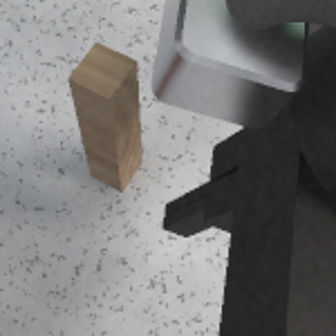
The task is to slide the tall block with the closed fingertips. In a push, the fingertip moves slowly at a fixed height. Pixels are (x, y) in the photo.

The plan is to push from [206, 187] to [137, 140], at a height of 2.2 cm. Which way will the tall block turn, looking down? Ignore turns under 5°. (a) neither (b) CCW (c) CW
b
